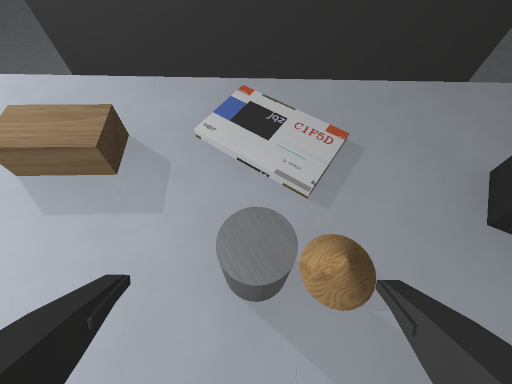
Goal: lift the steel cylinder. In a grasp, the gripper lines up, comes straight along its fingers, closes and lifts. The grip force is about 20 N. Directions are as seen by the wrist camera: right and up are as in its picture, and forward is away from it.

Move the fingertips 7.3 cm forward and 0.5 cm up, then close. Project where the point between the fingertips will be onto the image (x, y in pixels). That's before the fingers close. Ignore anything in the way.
[254, 238]

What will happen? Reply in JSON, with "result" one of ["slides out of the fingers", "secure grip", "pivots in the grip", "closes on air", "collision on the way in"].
{"result": "secure grip"}

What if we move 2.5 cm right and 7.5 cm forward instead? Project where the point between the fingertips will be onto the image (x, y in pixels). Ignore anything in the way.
[290, 244]

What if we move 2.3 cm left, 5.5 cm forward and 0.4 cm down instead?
[217, 257]

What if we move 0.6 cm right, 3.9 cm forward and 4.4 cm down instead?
[264, 336]

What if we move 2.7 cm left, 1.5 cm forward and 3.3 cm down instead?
[194, 341]

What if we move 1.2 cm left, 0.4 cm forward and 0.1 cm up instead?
[224, 275]

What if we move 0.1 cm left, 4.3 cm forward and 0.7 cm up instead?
[251, 244]

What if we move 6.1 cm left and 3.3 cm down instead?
[102, 361]
